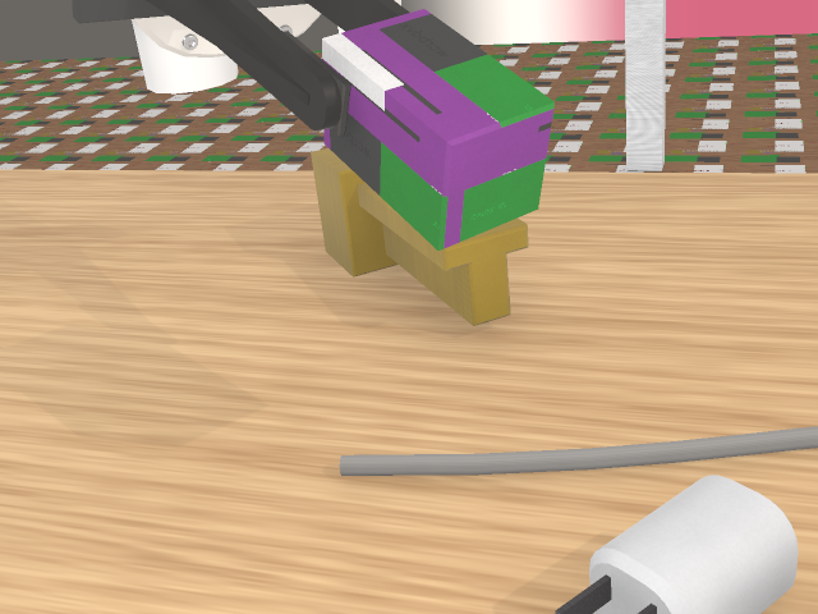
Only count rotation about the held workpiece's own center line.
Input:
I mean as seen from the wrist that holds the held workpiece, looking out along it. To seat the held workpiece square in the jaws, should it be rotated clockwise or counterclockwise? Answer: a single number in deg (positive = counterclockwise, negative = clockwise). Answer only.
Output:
9.0
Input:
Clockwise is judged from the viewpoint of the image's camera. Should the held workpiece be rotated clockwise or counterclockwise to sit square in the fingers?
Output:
Clockwise
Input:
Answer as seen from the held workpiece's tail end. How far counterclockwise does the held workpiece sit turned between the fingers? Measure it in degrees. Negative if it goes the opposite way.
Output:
-9.0
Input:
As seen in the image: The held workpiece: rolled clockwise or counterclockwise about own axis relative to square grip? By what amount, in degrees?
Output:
Counterclockwise, 9.0°
